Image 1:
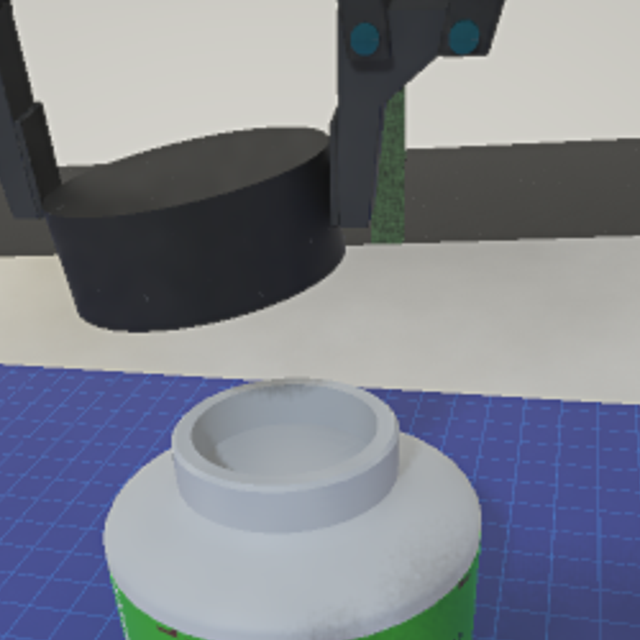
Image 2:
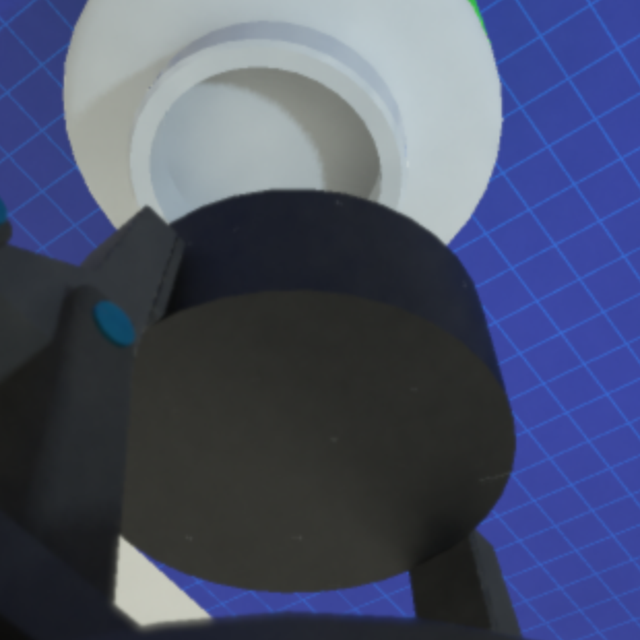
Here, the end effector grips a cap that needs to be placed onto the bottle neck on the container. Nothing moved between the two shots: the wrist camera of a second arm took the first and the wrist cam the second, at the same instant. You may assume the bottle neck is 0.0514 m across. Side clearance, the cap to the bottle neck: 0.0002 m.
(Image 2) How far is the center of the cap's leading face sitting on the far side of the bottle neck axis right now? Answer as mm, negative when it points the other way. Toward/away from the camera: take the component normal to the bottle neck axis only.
8.1
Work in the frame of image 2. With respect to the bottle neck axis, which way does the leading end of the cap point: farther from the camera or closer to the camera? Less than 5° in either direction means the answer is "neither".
neither
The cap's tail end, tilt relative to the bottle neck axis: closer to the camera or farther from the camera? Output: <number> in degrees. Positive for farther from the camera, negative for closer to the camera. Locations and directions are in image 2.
4
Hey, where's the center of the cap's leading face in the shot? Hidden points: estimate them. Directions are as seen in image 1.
(210, 274)
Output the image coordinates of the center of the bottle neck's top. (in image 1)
(284, 426)
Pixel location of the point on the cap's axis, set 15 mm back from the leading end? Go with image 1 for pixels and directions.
(192, 199)
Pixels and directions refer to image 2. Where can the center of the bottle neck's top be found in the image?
(264, 177)
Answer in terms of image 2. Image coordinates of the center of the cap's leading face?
(294, 345)
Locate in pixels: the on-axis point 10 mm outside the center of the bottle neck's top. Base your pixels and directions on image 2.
(257, 204)
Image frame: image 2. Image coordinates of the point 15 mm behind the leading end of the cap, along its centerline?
(294, 425)
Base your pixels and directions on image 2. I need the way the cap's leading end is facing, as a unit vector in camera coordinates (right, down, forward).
[-0.01, -0.51, 0.86]
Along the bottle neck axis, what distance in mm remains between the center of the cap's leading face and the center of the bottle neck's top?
34.5 mm
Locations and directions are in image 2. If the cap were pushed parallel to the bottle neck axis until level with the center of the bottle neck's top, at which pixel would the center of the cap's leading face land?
(312, 226)
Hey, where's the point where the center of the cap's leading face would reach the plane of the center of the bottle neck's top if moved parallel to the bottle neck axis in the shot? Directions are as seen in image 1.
(227, 423)
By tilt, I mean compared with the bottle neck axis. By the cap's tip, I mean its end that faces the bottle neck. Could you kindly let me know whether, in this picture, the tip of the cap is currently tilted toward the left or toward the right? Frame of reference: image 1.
The tip is tilted toward the right.
